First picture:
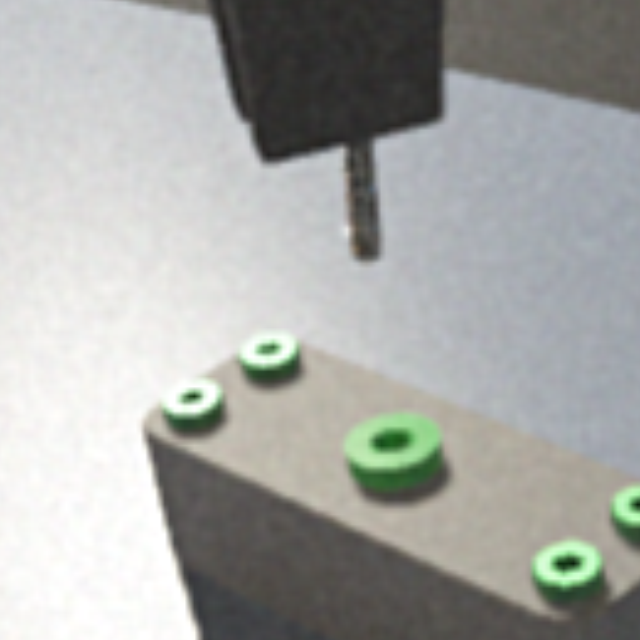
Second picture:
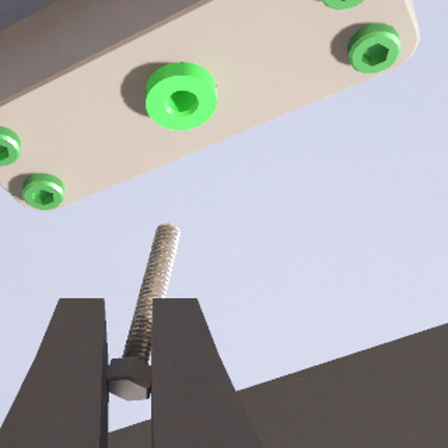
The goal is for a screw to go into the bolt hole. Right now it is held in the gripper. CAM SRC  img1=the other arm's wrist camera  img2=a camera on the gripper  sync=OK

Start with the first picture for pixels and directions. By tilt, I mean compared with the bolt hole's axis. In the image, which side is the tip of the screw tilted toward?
Left
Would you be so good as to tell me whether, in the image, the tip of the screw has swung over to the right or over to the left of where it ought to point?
It has swung 3° over to the left.
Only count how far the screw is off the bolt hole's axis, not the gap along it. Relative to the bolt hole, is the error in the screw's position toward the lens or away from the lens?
Toward the lens
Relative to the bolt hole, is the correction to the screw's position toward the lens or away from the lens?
Away from the lens
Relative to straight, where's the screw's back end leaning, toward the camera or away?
It's leaning toward the camera.
